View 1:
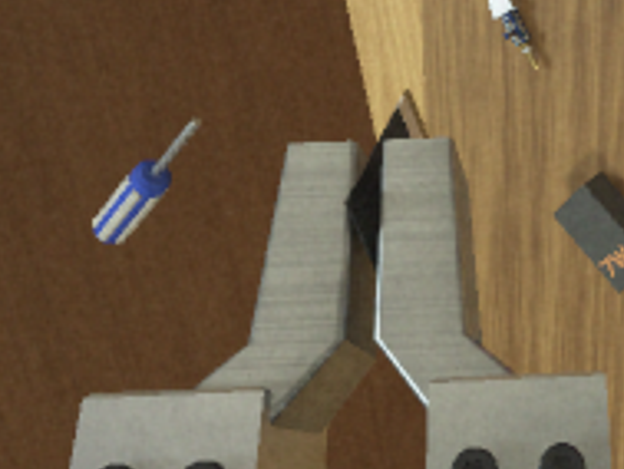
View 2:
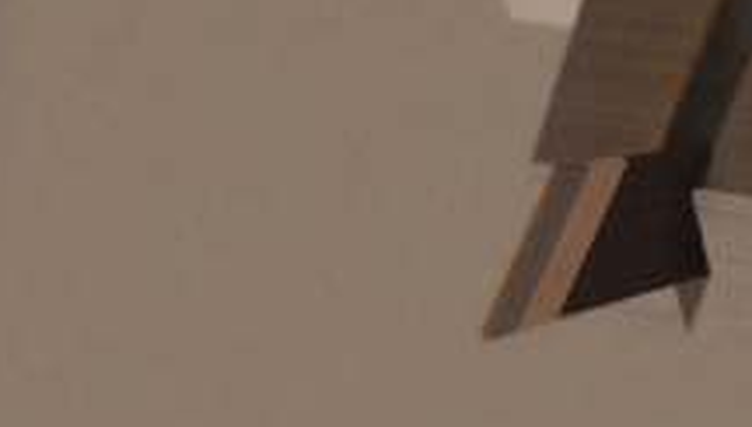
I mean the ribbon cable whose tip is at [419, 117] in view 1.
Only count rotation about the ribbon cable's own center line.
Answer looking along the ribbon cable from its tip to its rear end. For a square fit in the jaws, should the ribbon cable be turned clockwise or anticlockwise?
anticlockwise
